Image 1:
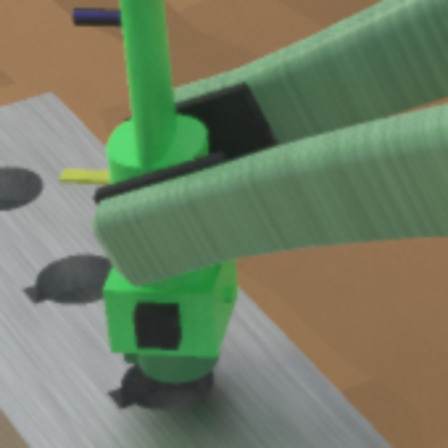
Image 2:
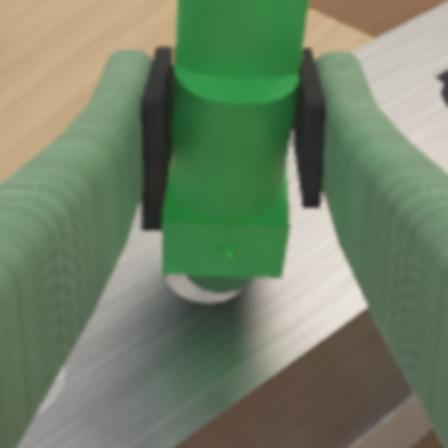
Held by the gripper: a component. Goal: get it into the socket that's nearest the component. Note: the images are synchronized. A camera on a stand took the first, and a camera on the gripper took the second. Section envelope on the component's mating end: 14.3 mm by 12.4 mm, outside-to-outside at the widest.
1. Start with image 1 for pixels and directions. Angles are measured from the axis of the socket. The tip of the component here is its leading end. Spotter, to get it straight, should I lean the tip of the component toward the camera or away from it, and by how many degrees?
Away from the camera, 2°
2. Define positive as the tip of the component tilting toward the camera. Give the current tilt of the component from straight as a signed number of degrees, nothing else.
2
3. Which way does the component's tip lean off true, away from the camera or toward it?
Toward
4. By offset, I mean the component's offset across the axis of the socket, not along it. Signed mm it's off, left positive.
-2.0 mm
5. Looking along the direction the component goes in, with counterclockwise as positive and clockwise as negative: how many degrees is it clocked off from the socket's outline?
-38°
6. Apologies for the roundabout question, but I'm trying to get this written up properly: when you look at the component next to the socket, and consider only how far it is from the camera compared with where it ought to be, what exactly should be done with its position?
Move it closer to the camera
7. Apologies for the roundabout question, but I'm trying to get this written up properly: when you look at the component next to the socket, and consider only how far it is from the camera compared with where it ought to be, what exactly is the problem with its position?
It's too far from the camera
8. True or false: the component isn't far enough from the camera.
False
